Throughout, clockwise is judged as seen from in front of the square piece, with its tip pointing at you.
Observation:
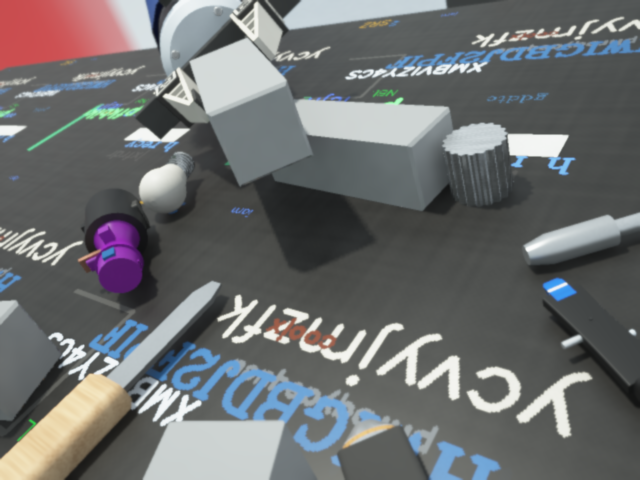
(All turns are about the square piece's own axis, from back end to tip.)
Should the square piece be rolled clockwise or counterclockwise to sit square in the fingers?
counterclockwise
